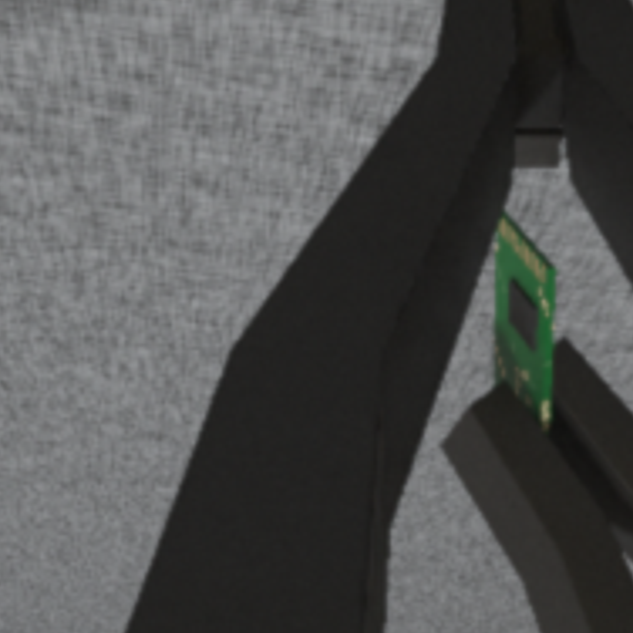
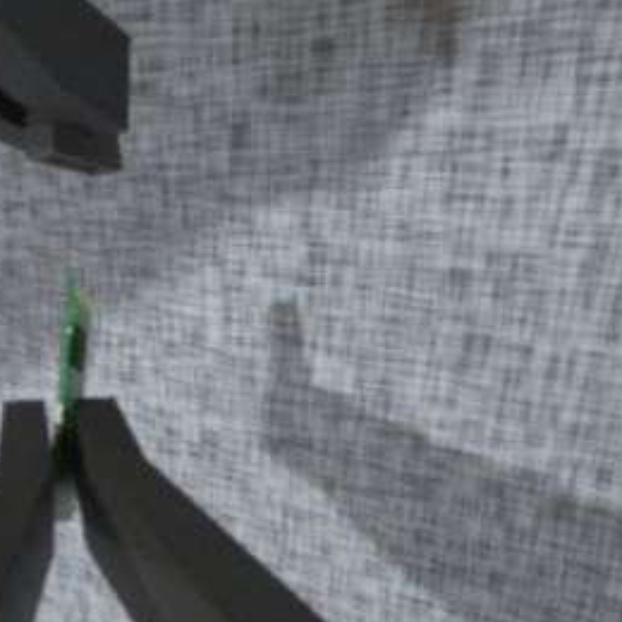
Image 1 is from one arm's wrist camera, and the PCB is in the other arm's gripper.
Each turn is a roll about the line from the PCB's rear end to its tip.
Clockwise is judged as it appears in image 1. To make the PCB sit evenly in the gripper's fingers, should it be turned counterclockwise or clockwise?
counterclockwise
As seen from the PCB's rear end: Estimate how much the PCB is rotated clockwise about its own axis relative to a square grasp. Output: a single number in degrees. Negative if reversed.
-17
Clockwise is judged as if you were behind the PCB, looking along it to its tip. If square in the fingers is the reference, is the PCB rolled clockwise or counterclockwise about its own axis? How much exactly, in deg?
17 degrees counterclockwise
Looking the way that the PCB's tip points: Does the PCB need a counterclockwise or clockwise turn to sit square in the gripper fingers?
clockwise
